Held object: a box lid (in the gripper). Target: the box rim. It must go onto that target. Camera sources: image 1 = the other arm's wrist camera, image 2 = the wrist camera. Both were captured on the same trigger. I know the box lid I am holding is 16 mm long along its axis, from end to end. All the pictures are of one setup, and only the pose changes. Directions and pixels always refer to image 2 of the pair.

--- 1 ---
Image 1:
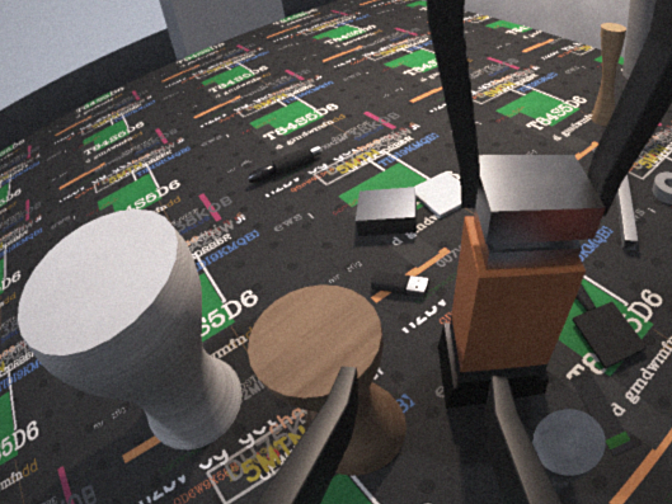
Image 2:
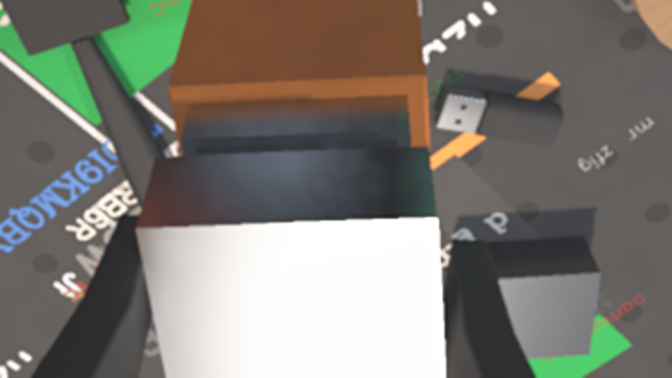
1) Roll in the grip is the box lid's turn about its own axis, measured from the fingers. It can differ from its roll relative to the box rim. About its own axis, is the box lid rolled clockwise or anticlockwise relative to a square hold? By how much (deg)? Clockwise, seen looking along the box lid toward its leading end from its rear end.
8° anticlockwise
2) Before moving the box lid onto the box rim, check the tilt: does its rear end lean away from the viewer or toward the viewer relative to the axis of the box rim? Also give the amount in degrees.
0°
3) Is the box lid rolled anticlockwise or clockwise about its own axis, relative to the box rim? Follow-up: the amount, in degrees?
0°
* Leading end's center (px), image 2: (300, 234)

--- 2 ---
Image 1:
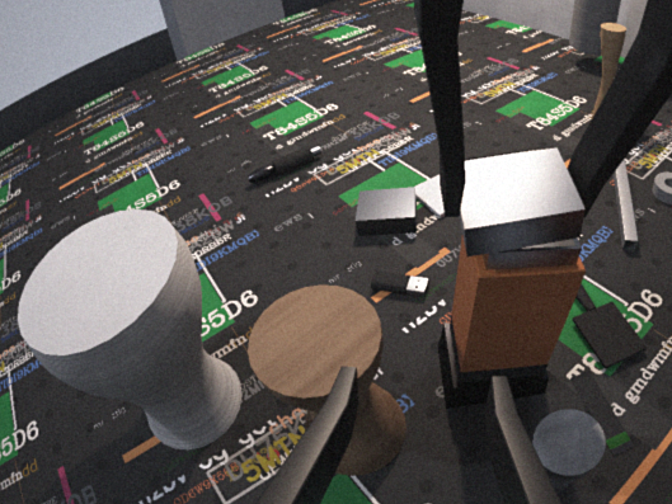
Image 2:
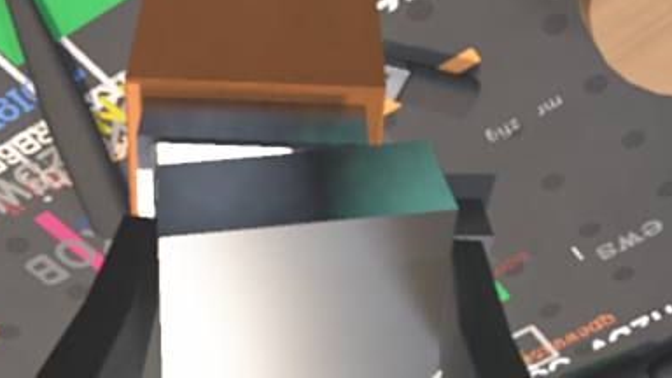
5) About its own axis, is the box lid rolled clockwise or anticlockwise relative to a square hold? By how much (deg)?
1° anticlockwise
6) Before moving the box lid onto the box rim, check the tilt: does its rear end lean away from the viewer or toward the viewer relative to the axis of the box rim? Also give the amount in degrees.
6° toward
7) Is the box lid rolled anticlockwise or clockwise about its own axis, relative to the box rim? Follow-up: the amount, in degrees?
0°
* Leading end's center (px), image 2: (290, 234)

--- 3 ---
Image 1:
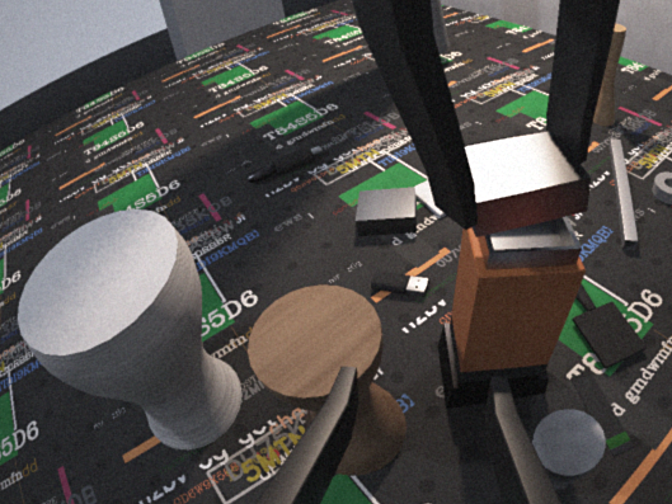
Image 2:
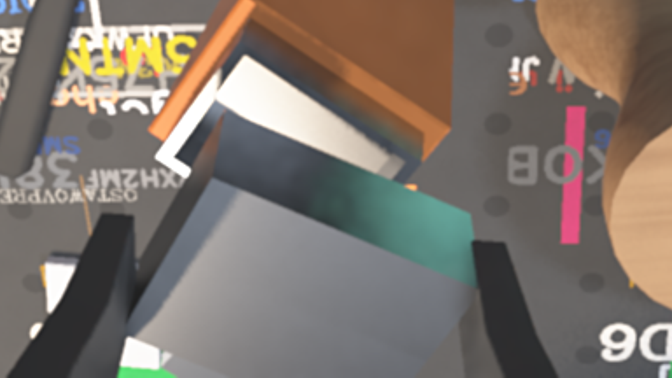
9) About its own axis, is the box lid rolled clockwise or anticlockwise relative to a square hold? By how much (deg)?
23° clockwise
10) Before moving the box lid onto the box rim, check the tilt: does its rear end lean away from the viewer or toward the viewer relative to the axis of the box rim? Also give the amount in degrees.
5° away
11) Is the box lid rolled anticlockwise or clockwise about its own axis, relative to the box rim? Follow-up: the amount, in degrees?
6° anticlockwise
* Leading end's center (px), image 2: (301, 234)
